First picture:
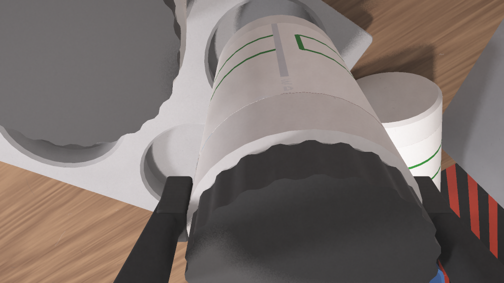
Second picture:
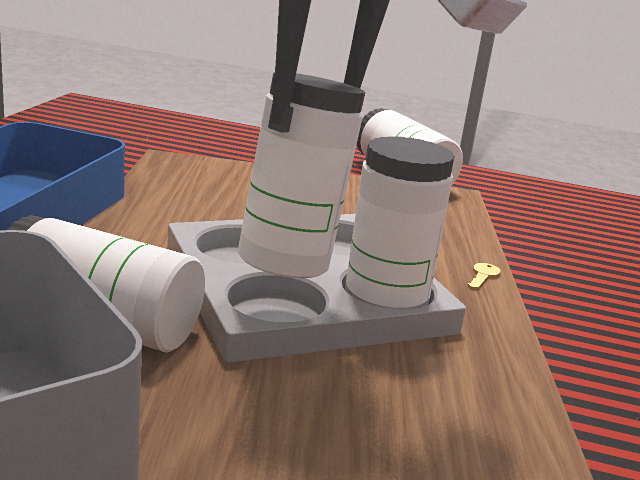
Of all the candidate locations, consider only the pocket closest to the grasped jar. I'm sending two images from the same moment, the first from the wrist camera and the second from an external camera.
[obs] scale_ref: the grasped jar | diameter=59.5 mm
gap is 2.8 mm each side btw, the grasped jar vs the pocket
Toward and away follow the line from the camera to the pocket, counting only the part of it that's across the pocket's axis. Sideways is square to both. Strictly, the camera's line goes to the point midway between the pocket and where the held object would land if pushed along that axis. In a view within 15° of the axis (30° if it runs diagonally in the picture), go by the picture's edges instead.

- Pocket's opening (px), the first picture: (268, 61)
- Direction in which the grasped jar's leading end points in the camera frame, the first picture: [0.00, -0.53, 0.85]
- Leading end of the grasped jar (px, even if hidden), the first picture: (278, 76)
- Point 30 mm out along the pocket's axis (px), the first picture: (279, 83)

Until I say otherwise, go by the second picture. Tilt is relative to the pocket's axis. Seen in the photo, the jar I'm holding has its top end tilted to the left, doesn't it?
No

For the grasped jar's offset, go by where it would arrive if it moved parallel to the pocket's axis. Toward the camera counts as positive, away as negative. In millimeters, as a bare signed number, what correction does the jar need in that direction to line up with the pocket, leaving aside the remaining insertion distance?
-1.1

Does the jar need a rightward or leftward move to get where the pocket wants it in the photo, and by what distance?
Leftward, 1.4 mm

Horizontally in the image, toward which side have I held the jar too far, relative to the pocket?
The right.
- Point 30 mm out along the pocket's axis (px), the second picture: (281, 254)
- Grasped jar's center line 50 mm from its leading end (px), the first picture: (286, 127)
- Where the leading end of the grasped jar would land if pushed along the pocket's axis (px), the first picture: (268, 57)
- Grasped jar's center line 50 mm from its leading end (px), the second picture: (298, 187)
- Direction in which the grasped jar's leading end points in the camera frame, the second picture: [-0.20, 0.93, 0.29]
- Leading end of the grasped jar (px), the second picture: (283, 261)
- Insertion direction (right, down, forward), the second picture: [-0.11, 0.91, 0.40]

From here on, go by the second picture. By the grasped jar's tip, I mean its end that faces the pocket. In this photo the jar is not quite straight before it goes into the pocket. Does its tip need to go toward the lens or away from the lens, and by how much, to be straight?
Away from the lens, 6°

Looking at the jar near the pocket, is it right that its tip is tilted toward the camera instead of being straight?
Yes
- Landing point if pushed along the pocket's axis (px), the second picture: (279, 296)
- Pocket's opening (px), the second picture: (277, 295)

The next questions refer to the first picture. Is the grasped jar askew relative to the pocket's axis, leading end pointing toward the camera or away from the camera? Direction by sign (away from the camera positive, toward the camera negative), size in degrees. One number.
4

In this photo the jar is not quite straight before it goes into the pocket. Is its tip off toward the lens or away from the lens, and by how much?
Away from the lens, 4°

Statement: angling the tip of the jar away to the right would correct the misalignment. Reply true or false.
false

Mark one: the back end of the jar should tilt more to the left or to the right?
right
